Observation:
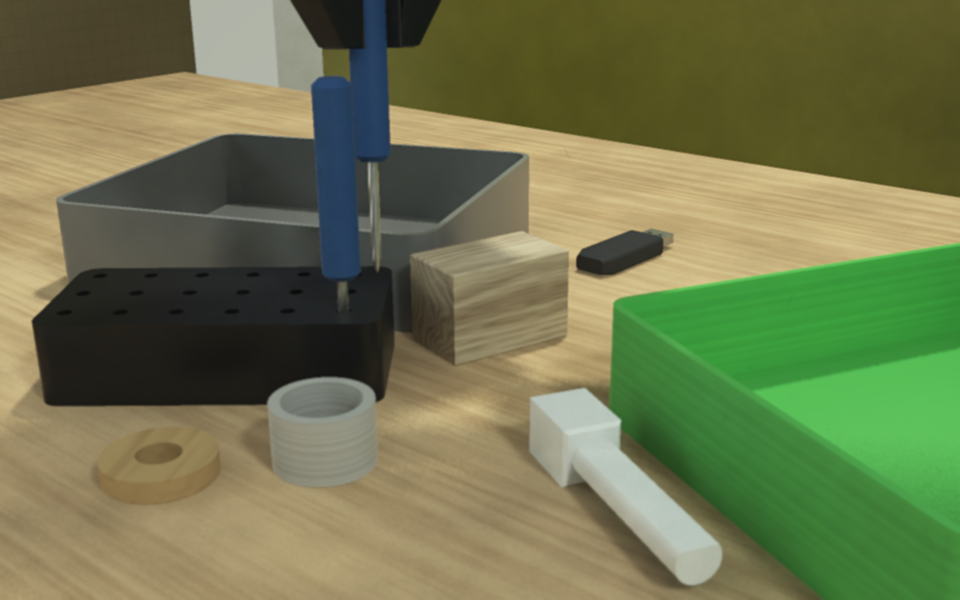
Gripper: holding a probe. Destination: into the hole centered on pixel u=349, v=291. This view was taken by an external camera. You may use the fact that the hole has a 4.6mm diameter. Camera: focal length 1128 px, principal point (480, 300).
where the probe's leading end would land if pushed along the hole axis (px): (378, 290)
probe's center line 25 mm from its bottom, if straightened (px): (374, 196)
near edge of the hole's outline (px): (349, 293)
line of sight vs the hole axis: 70°
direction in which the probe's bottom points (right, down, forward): [0.02, 0.97, 0.23]

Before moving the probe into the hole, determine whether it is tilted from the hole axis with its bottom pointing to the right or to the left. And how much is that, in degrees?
0°
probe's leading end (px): (377, 272)

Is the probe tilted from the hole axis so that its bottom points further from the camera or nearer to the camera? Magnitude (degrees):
7° nearer

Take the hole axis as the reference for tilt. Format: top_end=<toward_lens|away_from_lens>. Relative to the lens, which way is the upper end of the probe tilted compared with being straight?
top_end=away_from_lens
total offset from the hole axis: 9.1 mm
